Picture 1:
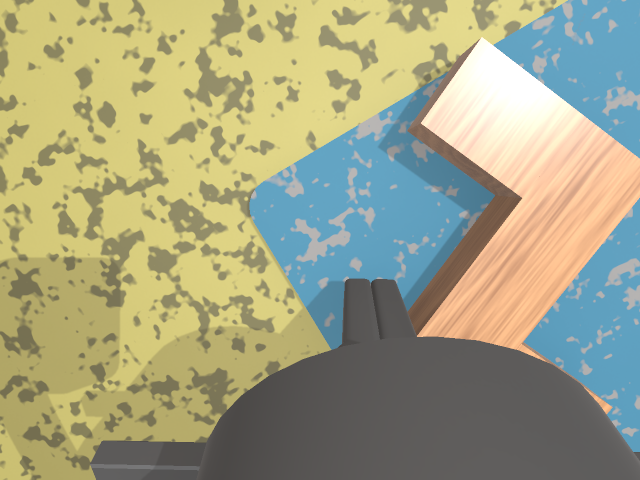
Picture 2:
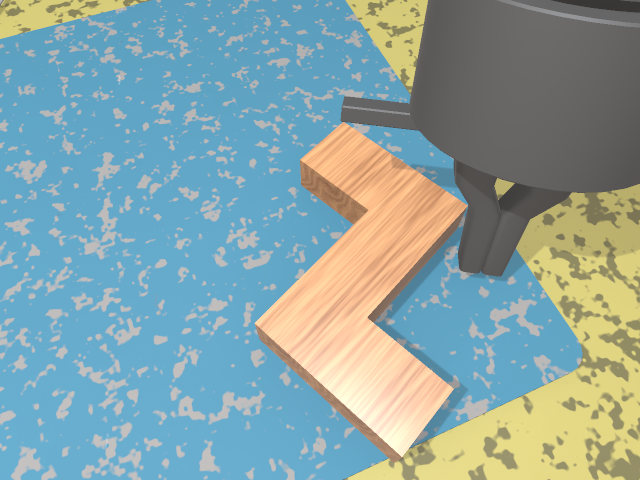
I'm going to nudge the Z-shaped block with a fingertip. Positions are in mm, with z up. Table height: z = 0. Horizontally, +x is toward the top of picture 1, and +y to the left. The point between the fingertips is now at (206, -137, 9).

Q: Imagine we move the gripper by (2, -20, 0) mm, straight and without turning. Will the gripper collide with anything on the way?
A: Yes.

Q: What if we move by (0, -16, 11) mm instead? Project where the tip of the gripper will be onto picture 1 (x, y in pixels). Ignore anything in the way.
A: (424, 304)

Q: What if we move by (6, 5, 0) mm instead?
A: (355, 278)

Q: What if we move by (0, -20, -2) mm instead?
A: (426, 292)

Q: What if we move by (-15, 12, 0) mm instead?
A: (334, 335)
